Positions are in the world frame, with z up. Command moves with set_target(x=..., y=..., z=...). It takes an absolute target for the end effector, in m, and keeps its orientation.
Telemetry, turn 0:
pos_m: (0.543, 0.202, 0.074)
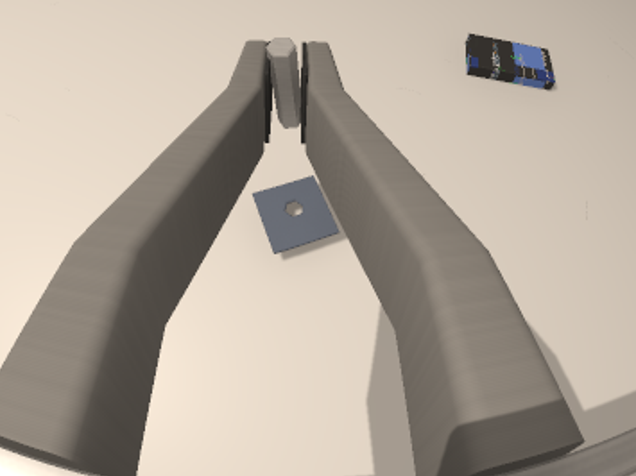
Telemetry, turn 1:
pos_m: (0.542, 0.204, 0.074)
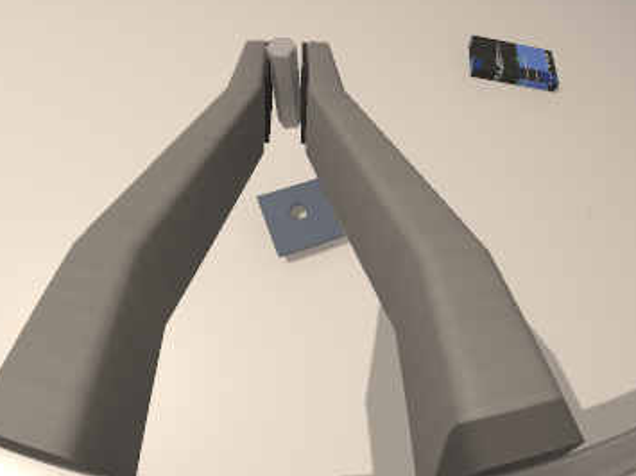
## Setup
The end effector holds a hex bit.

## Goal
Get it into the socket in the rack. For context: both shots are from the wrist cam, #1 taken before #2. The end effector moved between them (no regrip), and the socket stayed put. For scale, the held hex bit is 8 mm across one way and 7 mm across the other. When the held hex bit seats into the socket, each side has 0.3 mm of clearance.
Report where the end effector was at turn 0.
(0.543, 0.202, 0.074)

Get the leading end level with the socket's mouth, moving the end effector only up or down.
set_target(x=0.542, y=0.204, z=-0.013)
